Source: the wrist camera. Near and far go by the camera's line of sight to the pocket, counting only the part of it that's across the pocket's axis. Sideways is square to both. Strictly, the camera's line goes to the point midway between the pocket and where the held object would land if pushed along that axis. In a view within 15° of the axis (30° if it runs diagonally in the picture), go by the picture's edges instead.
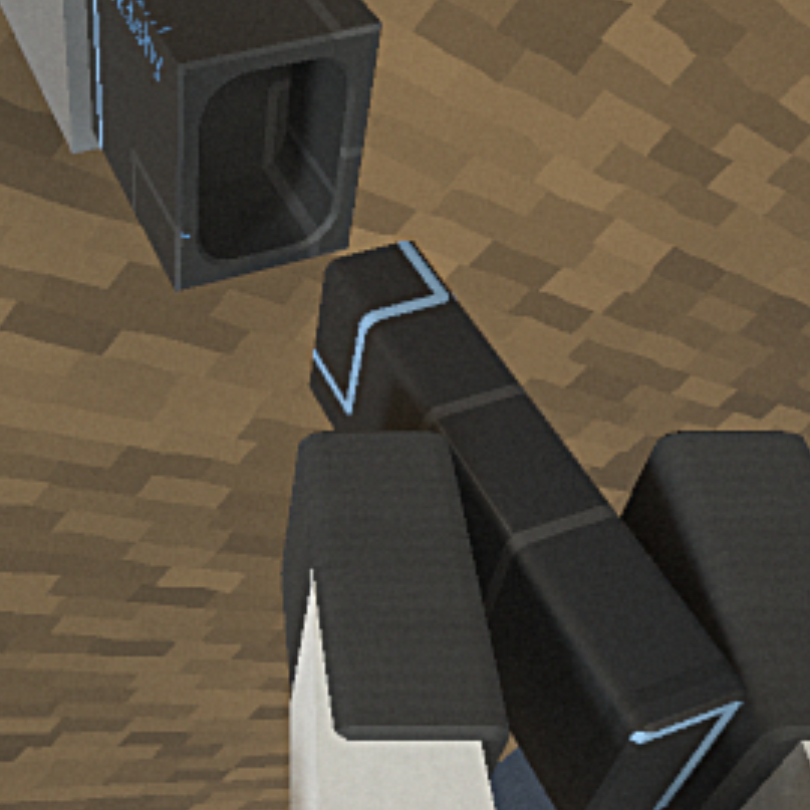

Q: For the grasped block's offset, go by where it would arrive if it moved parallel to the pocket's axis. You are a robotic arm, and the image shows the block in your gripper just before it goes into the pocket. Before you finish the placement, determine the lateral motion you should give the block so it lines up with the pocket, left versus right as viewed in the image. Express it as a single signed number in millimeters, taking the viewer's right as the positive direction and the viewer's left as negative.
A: +0.9 mm

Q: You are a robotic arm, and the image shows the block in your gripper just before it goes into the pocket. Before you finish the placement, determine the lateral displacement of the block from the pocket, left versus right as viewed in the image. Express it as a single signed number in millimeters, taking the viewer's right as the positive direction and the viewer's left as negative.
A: -0.9 mm

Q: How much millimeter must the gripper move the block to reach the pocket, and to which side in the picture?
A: 0.9 mm to the right
